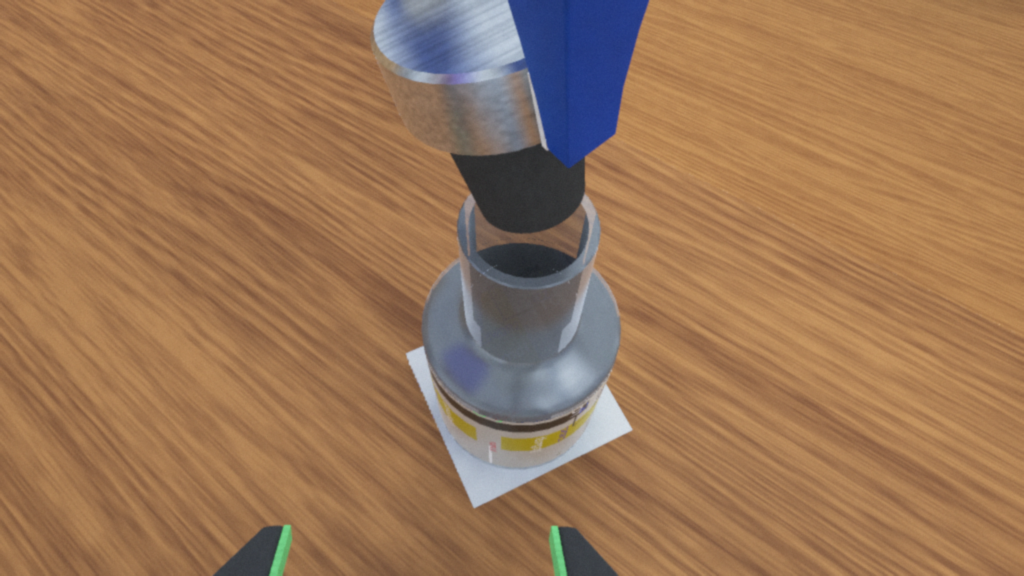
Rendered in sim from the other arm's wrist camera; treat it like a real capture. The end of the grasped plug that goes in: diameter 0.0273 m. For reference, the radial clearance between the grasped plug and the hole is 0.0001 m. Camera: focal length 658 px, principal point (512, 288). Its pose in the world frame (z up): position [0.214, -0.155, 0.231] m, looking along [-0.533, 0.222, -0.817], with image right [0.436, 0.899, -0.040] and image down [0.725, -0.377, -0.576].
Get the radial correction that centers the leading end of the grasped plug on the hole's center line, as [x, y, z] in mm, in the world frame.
[0.0, 0.0, 0.0]

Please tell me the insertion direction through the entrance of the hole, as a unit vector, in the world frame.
[-0.14, 0.00, -0.99]

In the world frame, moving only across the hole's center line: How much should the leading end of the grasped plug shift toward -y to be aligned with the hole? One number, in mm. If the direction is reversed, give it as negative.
0

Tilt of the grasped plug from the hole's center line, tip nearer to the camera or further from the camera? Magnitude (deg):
Nearer, 7°

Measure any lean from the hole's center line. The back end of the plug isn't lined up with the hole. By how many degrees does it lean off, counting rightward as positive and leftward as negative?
-13°

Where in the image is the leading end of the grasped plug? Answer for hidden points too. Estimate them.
(531, 192)

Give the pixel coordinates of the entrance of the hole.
(528, 225)

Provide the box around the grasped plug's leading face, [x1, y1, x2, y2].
[478, 154, 584, 233]

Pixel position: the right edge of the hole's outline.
(589, 229)

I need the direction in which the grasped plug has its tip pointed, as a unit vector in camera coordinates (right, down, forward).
[0.20, 0.58, 0.79]

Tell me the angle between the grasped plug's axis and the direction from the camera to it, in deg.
45°

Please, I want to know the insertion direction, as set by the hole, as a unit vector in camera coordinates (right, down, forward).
[-0.02, 0.47, 0.88]

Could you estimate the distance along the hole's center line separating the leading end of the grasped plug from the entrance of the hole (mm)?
13 mm

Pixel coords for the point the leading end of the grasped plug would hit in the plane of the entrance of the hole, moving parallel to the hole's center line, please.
(528, 225)

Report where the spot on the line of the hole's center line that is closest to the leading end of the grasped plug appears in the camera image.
(531, 192)
